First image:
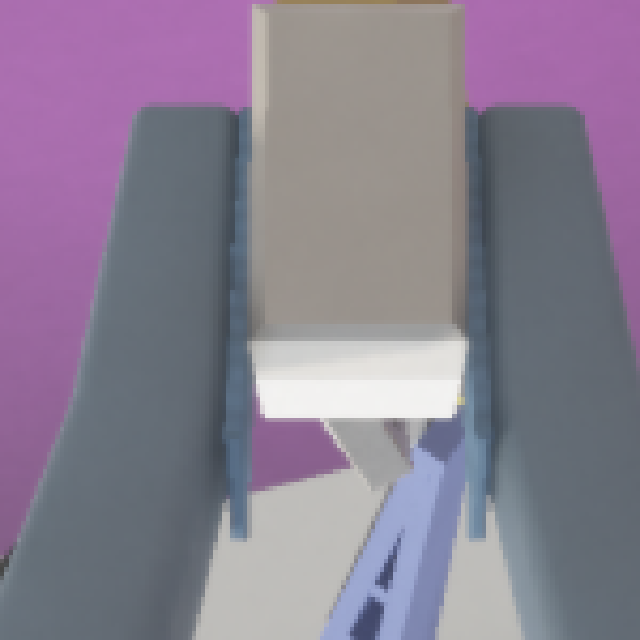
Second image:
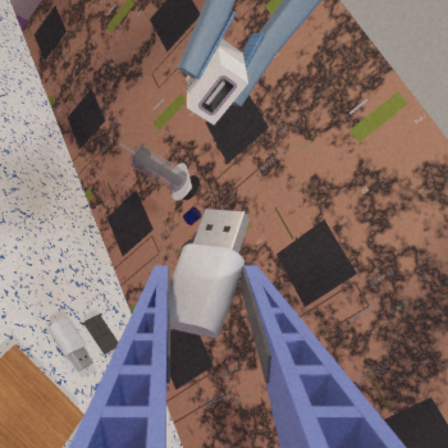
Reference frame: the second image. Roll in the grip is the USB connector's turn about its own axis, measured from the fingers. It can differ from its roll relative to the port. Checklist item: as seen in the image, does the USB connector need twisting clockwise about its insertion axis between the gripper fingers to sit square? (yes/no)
Yes

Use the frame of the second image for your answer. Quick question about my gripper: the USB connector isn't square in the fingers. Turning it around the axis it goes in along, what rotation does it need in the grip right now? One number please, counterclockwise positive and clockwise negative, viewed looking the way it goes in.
-28°

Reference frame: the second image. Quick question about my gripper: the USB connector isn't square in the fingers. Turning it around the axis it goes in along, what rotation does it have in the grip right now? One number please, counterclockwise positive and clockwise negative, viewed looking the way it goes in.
28°

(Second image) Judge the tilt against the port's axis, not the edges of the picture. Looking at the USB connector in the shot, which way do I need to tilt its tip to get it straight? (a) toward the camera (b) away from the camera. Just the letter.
b

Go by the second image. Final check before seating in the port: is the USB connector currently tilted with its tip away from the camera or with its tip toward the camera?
It is tilted with its tip 23° toward the camera.

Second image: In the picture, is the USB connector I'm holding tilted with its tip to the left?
No

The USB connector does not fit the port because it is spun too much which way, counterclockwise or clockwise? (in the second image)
clockwise

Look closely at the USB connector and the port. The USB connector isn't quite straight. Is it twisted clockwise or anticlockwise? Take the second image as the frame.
clockwise

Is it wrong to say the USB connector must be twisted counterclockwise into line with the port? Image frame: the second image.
No
